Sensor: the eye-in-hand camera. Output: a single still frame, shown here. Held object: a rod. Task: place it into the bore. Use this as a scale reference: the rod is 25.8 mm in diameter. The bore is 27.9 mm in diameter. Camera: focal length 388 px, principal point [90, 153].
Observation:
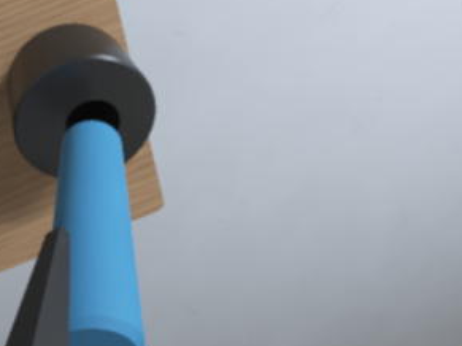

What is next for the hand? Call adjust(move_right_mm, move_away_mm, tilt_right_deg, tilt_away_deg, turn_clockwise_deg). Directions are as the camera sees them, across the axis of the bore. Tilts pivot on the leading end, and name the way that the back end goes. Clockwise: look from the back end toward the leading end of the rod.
adjust(4.1, 6.3, 12, 7, 0)
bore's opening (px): [92, 125]
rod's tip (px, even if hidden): [91, 144]
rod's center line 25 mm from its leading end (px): [91, 180]
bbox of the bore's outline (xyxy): [64, 99, 120, 148]
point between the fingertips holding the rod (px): [90, 259]
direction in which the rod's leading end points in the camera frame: [0.00, -0.57, 0.82]
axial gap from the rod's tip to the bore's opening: 21.6 mm
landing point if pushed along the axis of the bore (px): [80, 118]
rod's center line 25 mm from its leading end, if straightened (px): [107, 181]
